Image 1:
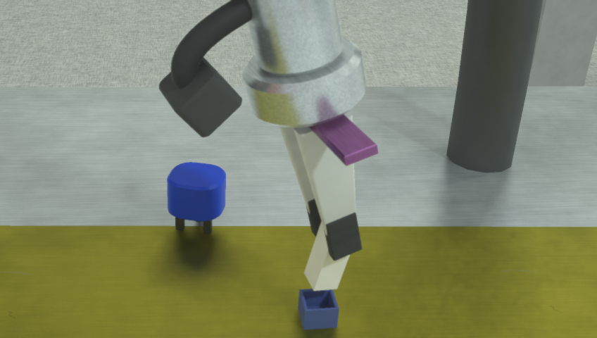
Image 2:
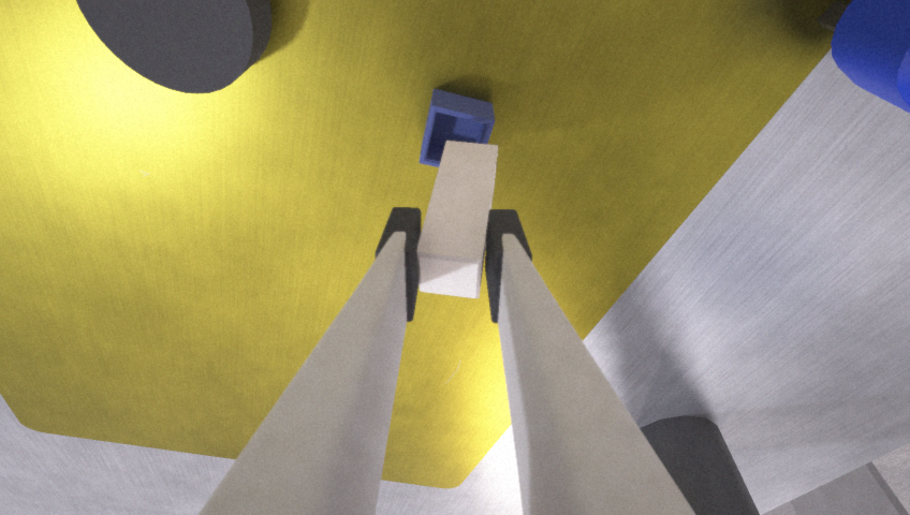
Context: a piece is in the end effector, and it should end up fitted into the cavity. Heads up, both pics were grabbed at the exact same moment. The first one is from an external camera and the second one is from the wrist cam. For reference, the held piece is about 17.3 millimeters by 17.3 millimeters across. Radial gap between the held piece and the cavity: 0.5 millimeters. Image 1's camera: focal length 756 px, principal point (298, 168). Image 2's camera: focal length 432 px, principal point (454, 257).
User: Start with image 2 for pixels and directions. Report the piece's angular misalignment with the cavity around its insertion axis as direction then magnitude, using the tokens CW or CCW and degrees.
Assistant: CCW 12.9

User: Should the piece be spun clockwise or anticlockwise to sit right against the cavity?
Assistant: clockwise

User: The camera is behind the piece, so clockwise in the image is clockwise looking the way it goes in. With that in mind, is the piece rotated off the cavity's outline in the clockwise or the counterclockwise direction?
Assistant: It's rotated off in the counterclockwise direction.

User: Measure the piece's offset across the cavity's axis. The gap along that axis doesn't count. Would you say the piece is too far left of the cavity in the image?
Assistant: No

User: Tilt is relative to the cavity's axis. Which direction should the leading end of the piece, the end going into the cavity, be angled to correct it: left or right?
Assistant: left

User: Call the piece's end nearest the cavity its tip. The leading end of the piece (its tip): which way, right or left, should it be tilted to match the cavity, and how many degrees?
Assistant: Left, 8.2°

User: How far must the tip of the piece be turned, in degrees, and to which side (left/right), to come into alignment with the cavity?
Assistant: 8.2 degrees, left

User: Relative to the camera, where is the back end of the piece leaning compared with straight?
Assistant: Away from the camera

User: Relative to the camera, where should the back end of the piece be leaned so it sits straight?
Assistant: Toward the camera

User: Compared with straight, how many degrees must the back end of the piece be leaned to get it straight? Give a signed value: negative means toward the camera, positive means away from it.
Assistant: -8.4°

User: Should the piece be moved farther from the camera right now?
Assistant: No
